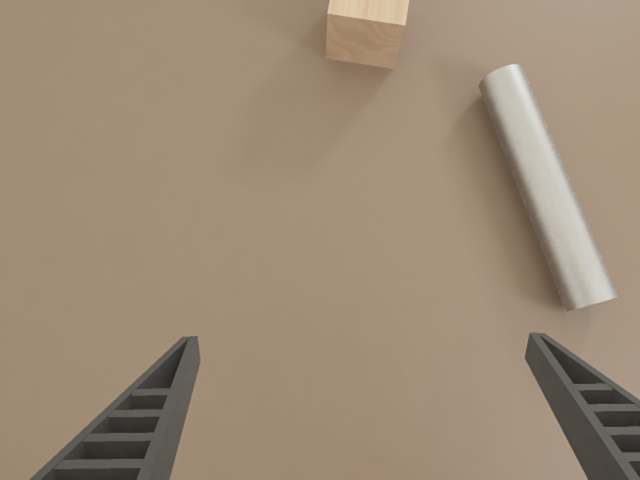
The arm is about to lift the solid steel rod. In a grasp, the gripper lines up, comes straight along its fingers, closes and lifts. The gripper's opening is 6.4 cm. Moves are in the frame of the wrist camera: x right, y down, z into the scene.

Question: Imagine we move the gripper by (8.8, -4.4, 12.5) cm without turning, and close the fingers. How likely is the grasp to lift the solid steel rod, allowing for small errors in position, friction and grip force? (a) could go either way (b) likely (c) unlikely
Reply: b
